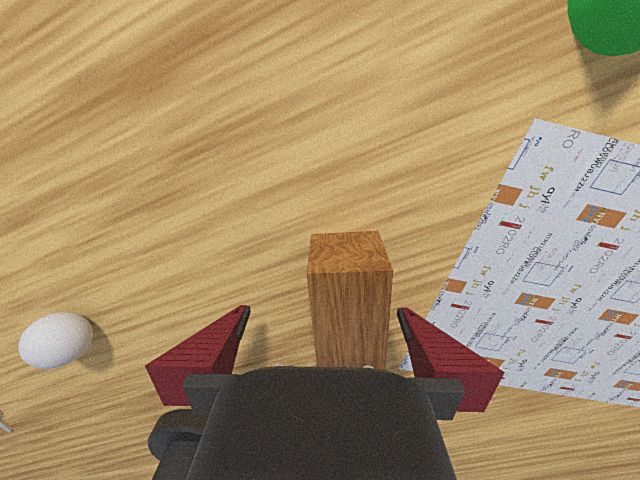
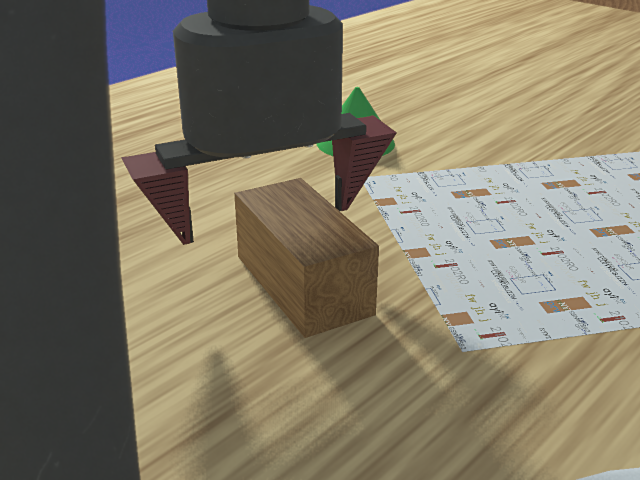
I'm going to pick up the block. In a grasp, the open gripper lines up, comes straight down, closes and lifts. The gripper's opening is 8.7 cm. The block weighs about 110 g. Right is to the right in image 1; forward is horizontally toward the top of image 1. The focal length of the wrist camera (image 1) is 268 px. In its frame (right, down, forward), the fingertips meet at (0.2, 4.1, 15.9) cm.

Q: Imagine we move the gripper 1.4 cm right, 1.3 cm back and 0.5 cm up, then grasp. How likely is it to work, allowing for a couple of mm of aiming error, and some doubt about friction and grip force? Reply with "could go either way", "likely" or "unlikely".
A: could go either way

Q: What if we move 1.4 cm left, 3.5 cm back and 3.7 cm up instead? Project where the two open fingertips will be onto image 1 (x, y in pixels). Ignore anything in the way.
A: (215, 405) and (378, 409)

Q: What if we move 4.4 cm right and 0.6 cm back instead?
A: (324, 317) and (469, 319)
